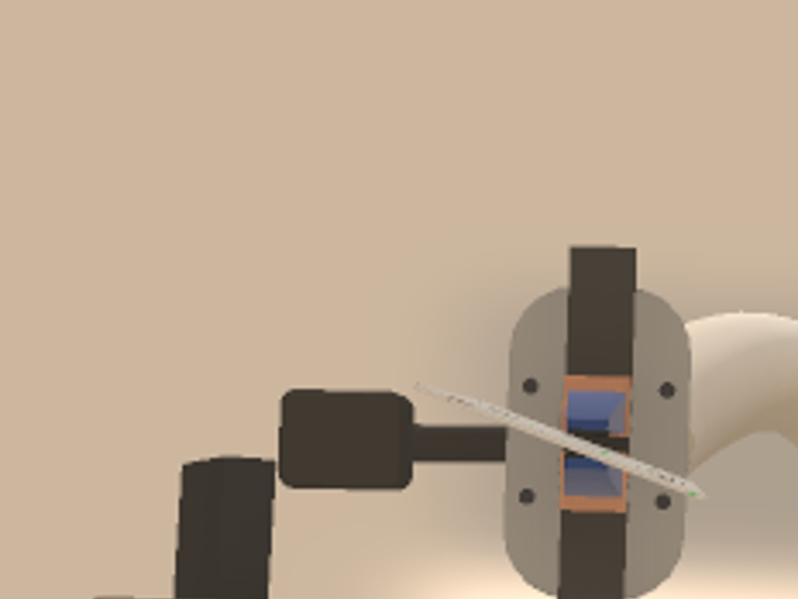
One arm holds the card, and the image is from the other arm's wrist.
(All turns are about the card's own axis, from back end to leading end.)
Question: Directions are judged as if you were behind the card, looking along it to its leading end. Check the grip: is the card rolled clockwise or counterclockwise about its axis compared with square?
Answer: counterclockwise
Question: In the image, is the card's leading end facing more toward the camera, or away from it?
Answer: toward
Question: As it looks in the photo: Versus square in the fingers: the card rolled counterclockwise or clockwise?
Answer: clockwise
